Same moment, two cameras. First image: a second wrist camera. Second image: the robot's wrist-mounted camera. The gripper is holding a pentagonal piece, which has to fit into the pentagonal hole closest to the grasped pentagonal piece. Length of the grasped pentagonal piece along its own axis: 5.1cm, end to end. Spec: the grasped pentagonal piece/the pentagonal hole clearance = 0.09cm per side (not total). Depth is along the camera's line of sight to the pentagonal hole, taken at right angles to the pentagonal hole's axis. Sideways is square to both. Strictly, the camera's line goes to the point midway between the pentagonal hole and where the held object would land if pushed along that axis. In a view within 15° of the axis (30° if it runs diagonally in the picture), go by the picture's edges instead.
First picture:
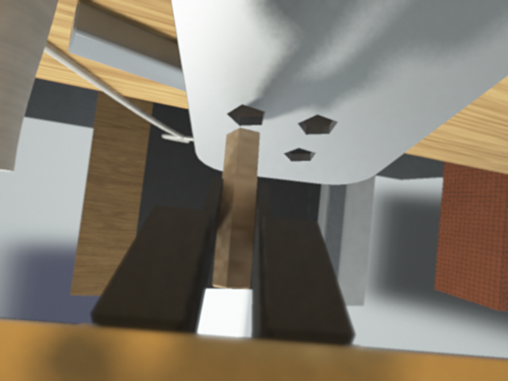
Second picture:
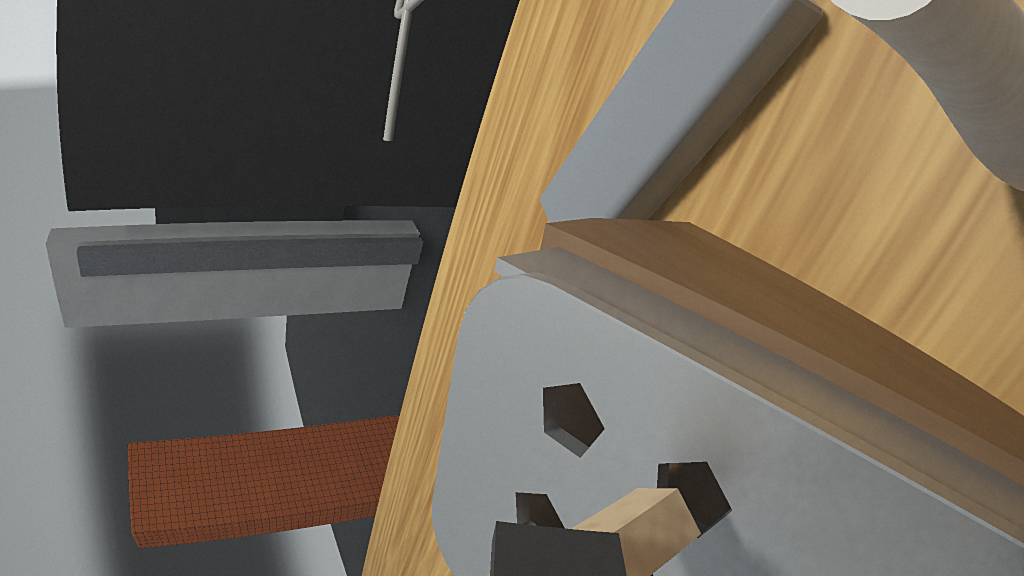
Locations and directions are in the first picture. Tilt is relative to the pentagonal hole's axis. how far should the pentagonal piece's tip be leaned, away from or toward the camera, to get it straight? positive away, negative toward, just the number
+5°

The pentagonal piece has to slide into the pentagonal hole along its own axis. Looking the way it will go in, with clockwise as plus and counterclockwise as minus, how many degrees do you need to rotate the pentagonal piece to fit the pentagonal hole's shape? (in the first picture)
+2°
